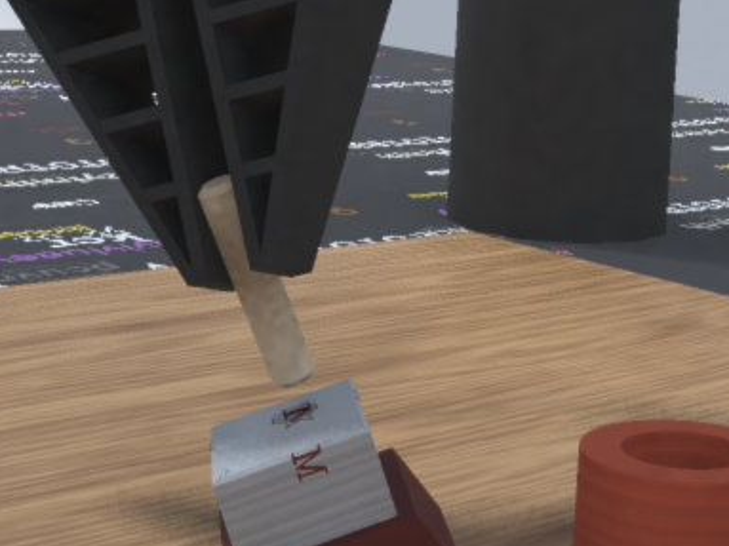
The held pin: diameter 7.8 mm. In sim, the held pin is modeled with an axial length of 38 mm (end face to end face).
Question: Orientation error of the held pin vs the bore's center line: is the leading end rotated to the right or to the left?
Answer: Right

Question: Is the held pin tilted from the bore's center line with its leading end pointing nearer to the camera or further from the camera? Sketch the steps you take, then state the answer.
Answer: Leading end at (296, 379)
30 mm back along its center line: (235, 225)
If it were straight, that would be at (243, 218)
The difference has a component of 2.8 px nearer to the camera
At about 1.09 px/mm, that's 2.8 / 1.09 = 2.6 mm
Its back end leans asin(2.6 / 30) = 5° that way, so its leading end points further from the camera
Answer: Further

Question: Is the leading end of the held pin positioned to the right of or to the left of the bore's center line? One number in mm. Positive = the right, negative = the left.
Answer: 2.0

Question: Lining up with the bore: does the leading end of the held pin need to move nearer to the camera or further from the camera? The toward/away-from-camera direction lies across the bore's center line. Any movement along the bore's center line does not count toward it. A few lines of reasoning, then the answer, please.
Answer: Leading end at (296, 379), bore at (294, 413)
Gap along the axis ≈ 3.0 mm
Pushed straight in, it lands at (301, 395)
Its miss has a component of 14.4 px further from the camera
Scale that way ≈ 1.63 px/mm
Offset = 14.4 / 1.63 = 8.8 mm
Answer: Nearer

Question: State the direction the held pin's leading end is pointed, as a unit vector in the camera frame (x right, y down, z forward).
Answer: [0.31, 0.92, 0.24]
